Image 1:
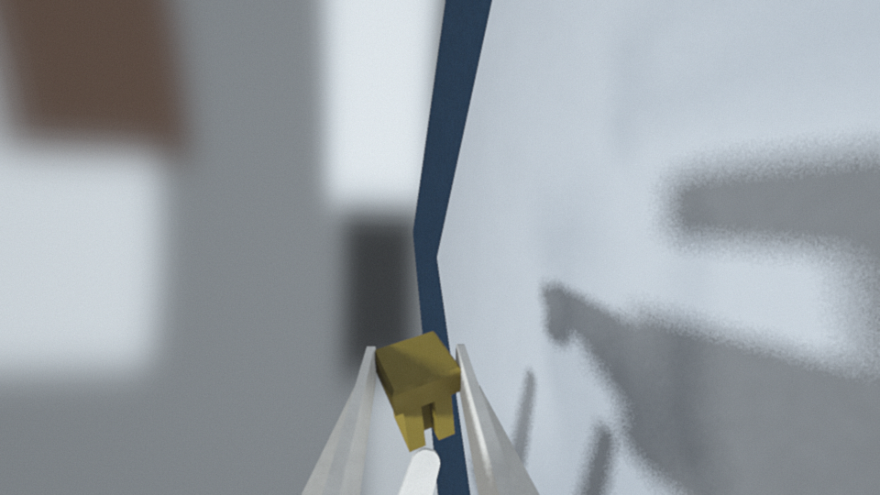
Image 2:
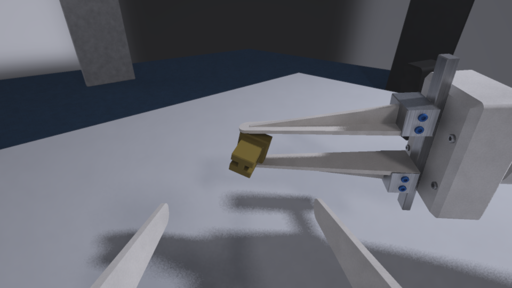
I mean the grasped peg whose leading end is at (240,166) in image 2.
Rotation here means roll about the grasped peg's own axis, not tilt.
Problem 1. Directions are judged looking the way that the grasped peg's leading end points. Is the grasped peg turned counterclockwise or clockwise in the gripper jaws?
Counterclockwise
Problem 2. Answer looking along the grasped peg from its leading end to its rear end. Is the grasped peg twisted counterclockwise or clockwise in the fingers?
Clockwise
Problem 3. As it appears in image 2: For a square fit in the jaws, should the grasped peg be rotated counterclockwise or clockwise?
Counterclockwise
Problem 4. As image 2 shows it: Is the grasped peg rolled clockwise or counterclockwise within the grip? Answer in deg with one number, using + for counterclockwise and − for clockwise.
-20
